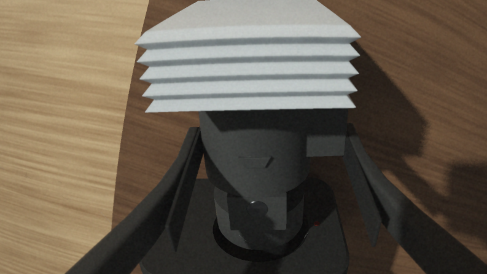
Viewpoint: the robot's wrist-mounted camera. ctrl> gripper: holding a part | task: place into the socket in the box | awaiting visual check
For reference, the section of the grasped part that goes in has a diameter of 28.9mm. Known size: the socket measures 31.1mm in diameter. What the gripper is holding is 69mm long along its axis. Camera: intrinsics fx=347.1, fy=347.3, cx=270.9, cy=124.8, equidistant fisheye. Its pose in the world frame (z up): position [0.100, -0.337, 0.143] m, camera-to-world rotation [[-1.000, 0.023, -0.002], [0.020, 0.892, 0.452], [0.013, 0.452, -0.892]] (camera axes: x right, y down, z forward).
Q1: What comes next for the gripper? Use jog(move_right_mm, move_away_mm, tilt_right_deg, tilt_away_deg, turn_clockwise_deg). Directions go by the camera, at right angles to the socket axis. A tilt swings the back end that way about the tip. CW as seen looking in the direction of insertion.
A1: jog(0.0, -0.1, 0, 0, 0)
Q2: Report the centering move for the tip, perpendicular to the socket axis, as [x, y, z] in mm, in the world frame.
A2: [0.0, 0.0, 0.1]
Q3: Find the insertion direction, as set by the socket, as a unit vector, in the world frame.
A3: [0.00, 1.00, 0.00]
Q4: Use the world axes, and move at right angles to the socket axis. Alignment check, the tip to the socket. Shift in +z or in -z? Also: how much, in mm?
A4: 0 mm
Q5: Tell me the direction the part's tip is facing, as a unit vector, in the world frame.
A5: [0.00, 1.00, 0.01]
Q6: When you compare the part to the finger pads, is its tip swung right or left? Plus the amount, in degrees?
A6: 0°
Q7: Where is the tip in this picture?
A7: [260, 221]
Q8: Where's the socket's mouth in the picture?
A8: [260, 225]
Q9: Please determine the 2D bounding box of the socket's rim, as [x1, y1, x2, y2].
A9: [215, 197, 305, 259]
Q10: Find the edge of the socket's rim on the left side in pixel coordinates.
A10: [215, 227]
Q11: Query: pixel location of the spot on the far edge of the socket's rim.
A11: [259, 197]
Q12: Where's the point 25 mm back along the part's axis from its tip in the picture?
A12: [257, 159]
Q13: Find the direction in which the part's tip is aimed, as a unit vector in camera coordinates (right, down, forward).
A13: [0.02, 0.90, 0.44]
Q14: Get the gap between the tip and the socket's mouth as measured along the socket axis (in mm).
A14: 2
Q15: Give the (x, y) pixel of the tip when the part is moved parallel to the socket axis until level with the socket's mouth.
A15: [260, 225]
